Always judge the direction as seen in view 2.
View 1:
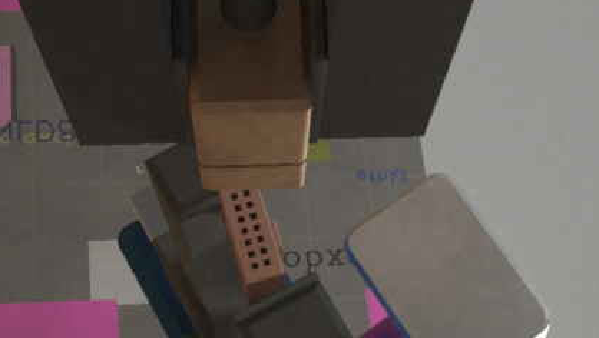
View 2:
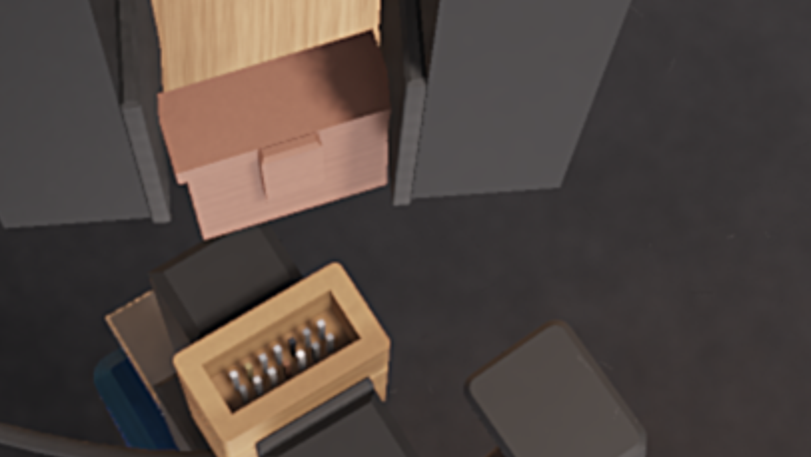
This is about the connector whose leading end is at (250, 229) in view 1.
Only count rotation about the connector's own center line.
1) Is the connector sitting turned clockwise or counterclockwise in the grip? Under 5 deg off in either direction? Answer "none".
counterclockwise
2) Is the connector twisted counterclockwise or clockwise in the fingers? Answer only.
counterclockwise
